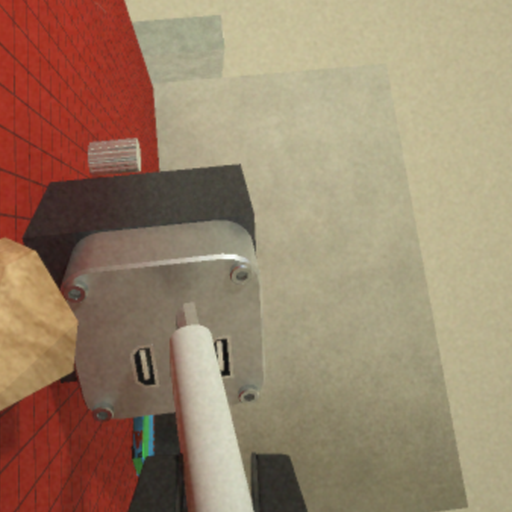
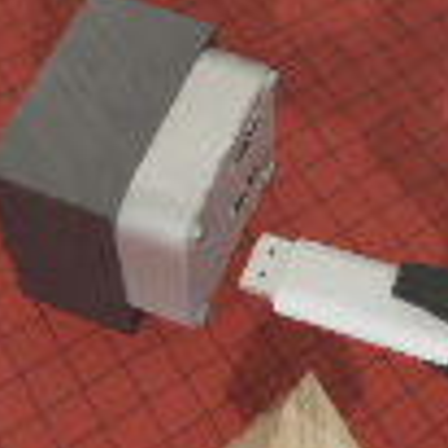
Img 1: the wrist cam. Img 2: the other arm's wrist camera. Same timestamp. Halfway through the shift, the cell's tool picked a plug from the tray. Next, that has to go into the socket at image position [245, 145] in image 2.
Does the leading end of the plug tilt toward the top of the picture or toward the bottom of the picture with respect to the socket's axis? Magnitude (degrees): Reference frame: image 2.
3° down

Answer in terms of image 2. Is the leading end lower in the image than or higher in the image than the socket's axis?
Lower

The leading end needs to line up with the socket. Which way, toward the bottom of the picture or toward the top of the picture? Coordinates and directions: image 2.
Up

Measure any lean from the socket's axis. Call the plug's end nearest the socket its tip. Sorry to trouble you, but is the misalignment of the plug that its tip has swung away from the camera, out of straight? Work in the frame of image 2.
Yes

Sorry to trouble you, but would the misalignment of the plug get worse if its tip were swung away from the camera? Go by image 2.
Yes

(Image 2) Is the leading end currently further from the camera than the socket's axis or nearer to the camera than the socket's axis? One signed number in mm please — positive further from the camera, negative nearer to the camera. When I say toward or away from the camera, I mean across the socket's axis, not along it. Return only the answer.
-4.1
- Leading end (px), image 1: [185, 325]
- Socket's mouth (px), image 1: [220, 358]
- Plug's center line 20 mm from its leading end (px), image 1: [198, 396]
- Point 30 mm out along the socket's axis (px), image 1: [231, 463]
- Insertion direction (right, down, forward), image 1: [-0.09, -0.39, 0.92]
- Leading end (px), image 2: [250, 262]
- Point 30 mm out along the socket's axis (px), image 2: [361, 186]
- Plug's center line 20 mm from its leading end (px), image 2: [330, 287]
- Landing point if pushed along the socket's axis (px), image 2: [205, 246]
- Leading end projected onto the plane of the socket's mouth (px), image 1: [184, 292]
